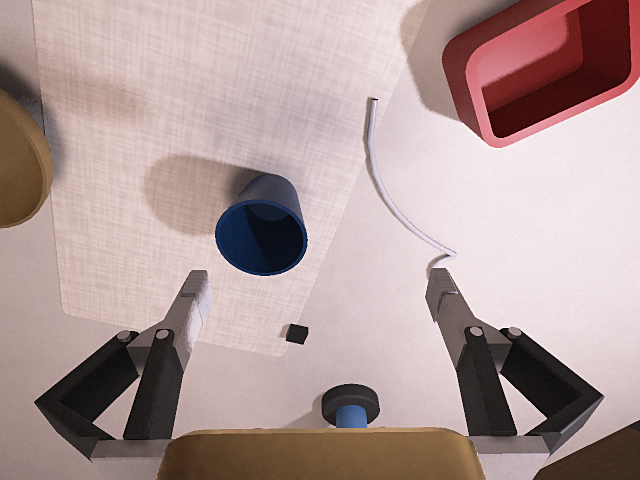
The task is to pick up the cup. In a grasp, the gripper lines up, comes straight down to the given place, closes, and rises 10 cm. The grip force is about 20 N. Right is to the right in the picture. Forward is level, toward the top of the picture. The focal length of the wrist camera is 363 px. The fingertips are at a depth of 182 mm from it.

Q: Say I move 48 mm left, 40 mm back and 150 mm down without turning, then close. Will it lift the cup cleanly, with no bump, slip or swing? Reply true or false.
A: true
